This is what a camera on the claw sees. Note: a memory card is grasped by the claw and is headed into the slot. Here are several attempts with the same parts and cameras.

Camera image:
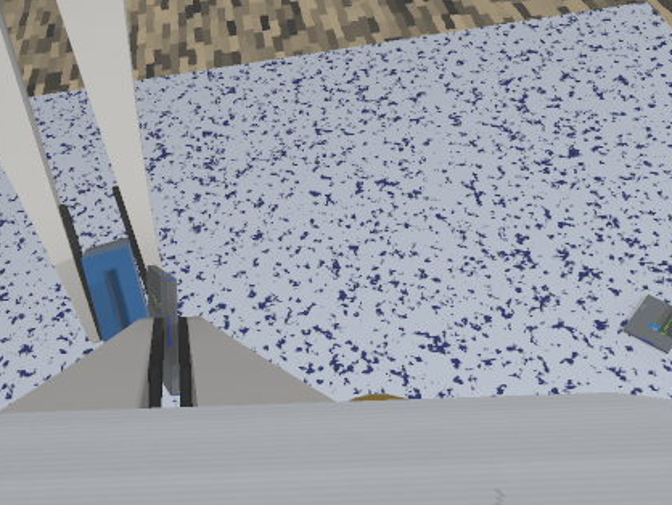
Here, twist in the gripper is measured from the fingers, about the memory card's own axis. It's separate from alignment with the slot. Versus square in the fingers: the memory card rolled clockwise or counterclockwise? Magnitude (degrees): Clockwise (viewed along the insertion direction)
0°
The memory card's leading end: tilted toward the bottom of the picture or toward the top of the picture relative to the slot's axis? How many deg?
2° down
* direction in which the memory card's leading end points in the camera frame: [-0.18, 0.06, 0.98]
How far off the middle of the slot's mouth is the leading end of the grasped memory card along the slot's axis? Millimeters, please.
Hard to tell when looking along the axis: roughly 1 to 23 mm. A side view would help.

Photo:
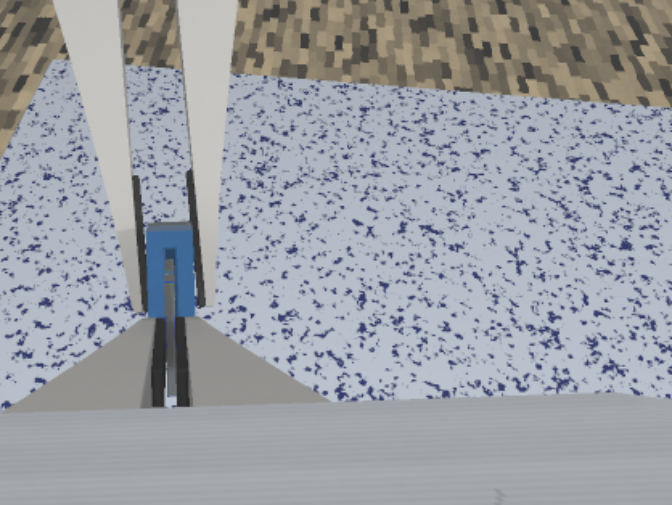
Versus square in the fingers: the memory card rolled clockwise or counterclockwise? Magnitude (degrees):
0°
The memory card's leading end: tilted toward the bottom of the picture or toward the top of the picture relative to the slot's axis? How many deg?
0°
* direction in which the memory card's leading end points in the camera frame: [-0.01, 0.00, 1.00]
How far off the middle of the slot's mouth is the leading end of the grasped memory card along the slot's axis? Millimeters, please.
Hard to tell when looking along the axis: roughly 7 to 30 mm. A side view would help.

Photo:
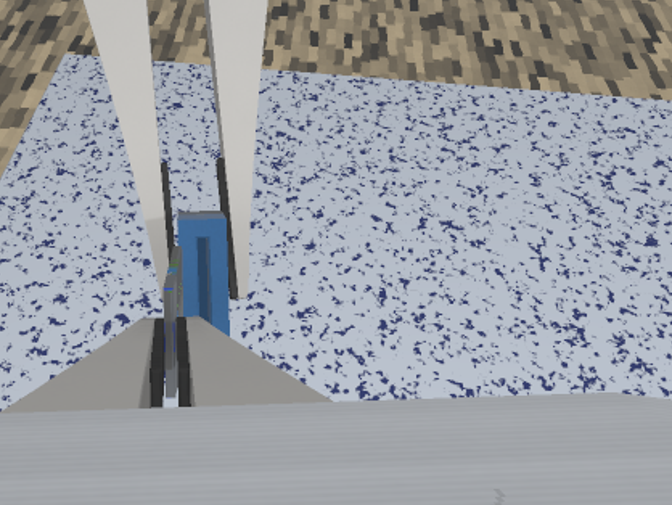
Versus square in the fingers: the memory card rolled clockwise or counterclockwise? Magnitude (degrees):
0°
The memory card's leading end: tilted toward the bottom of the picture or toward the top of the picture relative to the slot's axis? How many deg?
9° up
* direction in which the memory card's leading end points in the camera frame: [0.06, -0.15, 0.99]
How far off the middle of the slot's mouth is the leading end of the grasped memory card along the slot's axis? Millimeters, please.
Hard to tell when looking along the axis: roughly 0 to 21 mm. A side view would help.

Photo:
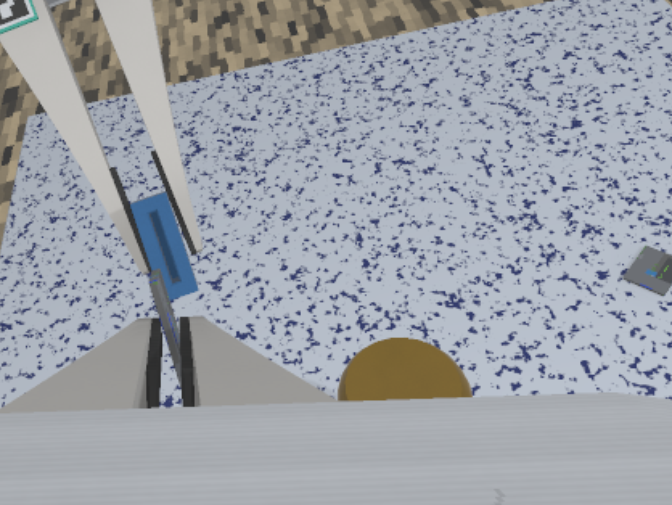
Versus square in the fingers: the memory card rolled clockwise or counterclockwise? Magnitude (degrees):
16° counterclockwise
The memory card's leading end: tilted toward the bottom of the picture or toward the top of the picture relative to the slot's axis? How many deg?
3° down
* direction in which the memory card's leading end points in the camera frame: [-0.01, 0.09, 1.00]
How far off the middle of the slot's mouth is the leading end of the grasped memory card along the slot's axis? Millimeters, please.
Hard to tell when looking along the axis: roughly 56 to 83 mm. A side view would help.

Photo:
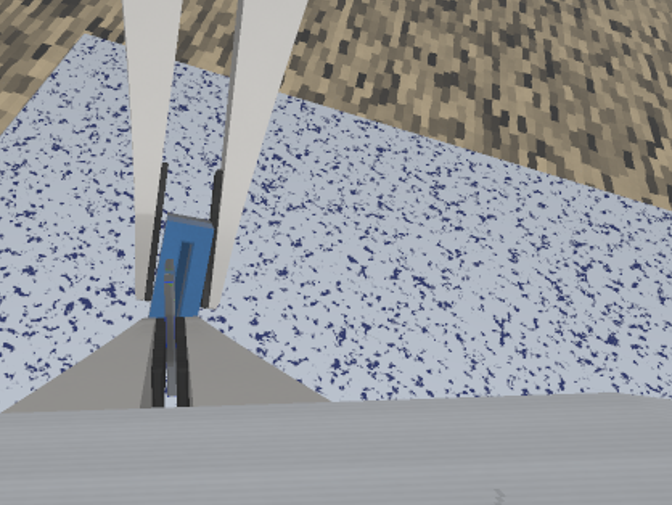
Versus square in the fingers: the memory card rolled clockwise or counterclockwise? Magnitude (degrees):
0°
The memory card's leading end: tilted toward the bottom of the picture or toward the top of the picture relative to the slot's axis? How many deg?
0°
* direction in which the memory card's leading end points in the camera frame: [-0.01, 0.00, 1.00]
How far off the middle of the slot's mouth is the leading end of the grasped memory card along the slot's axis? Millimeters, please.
Hard to tell when looking along the axis: roughly 3 to 25 mm. A side view would help.
